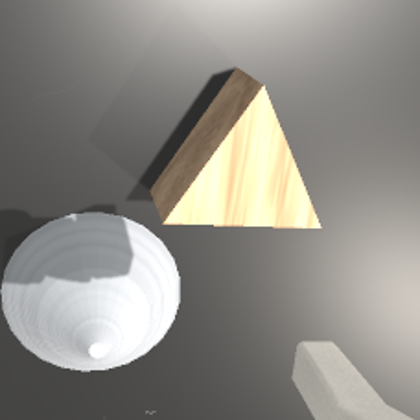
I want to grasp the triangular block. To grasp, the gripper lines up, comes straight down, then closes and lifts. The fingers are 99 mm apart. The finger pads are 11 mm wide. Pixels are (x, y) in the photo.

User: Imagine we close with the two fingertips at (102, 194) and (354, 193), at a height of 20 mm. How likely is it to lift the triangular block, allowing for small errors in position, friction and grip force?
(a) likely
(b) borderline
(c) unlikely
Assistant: b
